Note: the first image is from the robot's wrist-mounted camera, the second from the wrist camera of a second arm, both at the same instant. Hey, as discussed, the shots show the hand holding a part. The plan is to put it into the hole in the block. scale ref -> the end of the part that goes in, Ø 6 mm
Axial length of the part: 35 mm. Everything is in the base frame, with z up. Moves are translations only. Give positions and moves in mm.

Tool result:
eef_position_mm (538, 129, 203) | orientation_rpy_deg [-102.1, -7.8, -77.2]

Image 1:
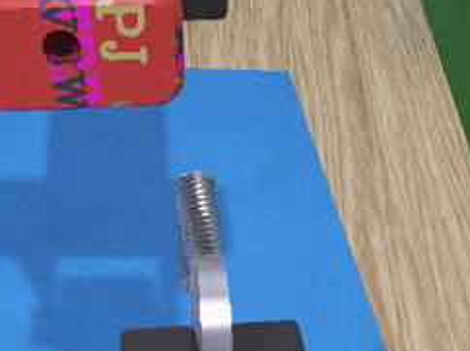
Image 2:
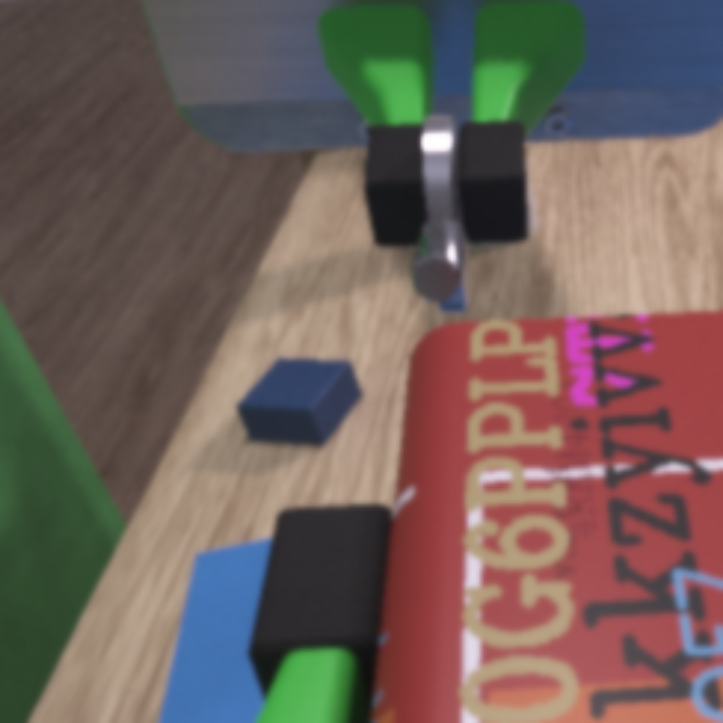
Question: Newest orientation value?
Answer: [-102.1, -7.8, -77.2]
